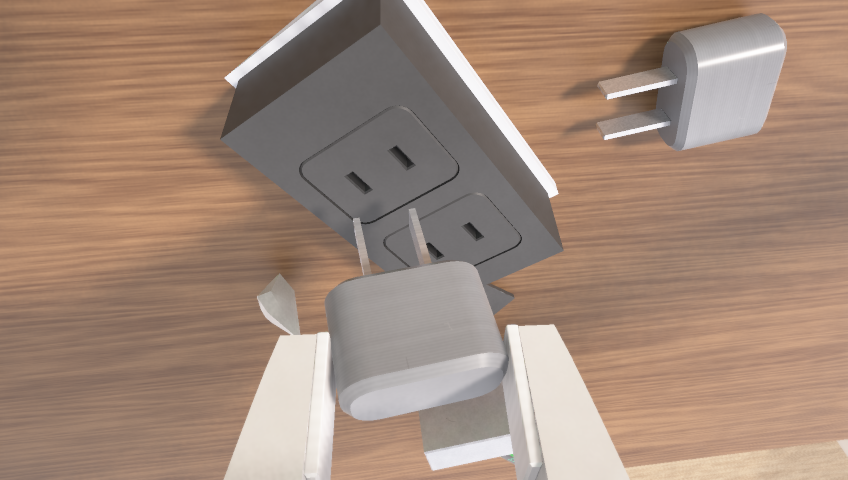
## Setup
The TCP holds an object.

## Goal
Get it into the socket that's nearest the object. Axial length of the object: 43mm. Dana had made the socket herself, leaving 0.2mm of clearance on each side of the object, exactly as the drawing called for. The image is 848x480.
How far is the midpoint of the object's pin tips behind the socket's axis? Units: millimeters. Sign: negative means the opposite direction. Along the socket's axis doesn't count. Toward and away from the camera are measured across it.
6.1

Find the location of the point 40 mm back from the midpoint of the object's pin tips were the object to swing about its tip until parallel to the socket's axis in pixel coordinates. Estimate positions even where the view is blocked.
(384, 380)

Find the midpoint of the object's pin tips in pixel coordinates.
(384, 221)

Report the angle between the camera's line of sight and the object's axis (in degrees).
50 degrees

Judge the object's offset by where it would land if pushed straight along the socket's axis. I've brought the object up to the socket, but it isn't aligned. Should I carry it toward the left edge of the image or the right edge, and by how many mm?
The left edge, 1.2 mm

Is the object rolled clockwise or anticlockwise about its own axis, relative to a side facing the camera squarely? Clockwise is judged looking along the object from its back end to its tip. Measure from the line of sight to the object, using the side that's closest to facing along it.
clockwise

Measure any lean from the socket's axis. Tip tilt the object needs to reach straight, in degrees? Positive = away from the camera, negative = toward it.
+3°

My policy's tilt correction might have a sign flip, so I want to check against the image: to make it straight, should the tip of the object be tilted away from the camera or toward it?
The tip should be tilted away from the camera.

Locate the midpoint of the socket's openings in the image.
(379, 170)

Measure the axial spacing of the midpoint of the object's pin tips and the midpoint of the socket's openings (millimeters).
10.3 mm

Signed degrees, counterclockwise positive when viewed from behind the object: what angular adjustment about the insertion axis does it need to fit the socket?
+35

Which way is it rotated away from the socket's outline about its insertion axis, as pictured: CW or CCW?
CW

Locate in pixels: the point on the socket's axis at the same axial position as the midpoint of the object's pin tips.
(379, 201)

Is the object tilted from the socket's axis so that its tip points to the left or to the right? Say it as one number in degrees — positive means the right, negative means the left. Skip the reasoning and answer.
-11

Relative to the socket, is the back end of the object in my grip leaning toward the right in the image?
Yes

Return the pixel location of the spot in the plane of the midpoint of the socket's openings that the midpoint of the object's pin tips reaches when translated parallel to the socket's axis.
(384, 190)
